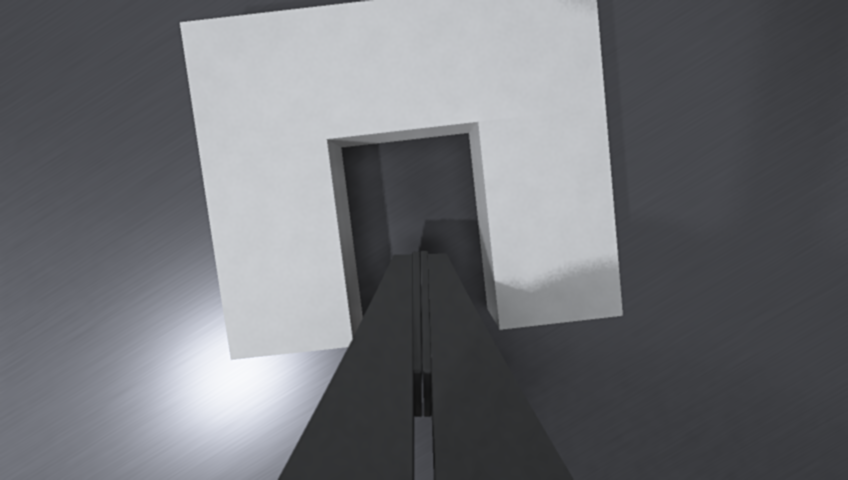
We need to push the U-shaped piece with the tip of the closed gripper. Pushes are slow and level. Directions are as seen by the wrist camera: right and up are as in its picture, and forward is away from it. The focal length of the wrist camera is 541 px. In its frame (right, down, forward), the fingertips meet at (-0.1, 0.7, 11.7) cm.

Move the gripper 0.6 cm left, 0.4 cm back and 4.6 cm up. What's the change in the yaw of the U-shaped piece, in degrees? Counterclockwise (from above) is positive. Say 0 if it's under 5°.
0

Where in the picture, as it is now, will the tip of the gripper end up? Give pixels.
(393, 55)

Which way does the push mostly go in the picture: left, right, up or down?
up

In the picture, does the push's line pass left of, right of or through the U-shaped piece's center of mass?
Through it
